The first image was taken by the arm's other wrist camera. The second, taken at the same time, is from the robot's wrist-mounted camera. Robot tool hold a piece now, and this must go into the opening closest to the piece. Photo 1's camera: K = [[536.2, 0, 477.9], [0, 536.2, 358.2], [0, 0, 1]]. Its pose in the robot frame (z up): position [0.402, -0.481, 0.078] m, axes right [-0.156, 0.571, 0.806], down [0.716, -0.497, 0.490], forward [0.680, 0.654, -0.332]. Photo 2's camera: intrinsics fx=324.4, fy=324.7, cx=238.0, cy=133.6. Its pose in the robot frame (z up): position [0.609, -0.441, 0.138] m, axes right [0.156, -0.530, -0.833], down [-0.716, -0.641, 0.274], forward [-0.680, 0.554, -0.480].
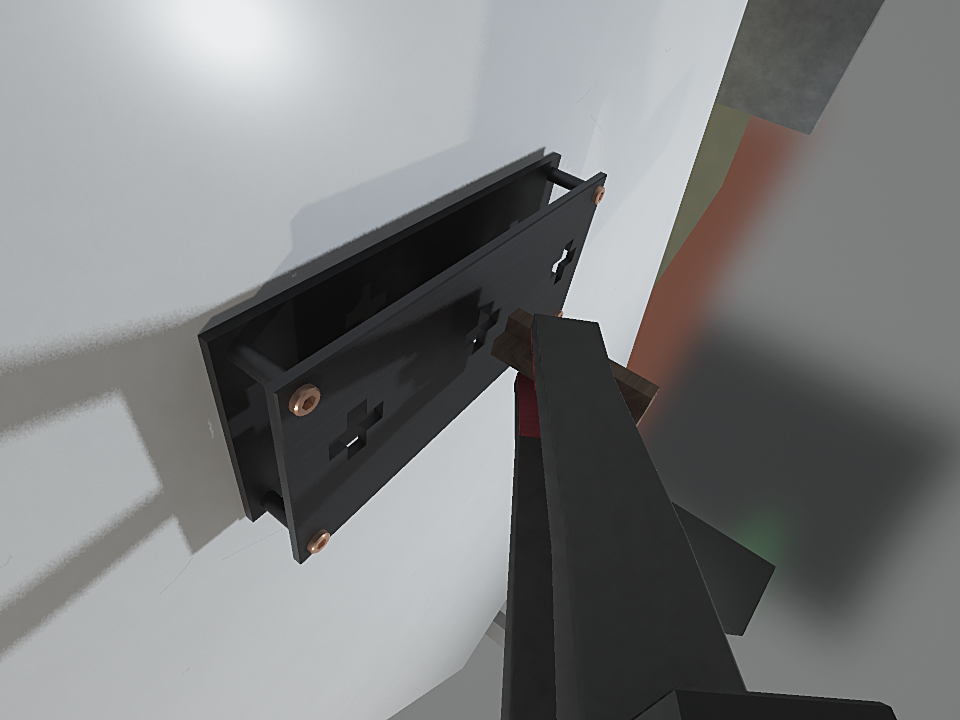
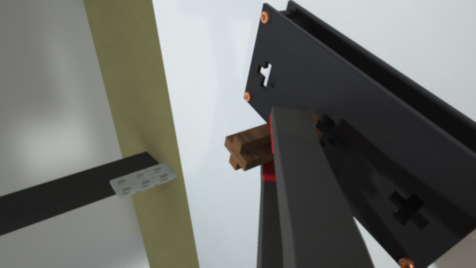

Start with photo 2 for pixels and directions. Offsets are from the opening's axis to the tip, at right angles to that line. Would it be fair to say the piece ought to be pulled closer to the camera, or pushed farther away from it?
pulled
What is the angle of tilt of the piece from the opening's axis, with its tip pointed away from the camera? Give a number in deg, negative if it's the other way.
0
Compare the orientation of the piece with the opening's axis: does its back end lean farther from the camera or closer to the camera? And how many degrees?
0 deg
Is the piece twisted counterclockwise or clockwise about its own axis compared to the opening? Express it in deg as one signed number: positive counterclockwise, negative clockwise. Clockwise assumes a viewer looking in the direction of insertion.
0
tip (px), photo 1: (507, 333)
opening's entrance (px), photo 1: (482, 328)
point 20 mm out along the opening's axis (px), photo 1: (538, 361)
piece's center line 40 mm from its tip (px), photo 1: (626, 403)
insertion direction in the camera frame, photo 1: [-0.81, -0.49, 0.33]
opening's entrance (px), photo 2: (324, 131)
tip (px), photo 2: (309, 126)
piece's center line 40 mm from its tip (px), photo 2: (245, 150)
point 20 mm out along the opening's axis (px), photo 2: (295, 142)
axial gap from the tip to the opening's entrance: 6.3 mm
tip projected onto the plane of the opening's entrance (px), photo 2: (318, 123)
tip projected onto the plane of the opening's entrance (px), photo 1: (490, 323)
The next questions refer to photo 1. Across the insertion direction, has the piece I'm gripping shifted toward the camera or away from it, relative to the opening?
It has shifted away from the camera.
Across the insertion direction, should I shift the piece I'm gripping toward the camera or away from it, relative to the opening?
I should shift it toward the camera.
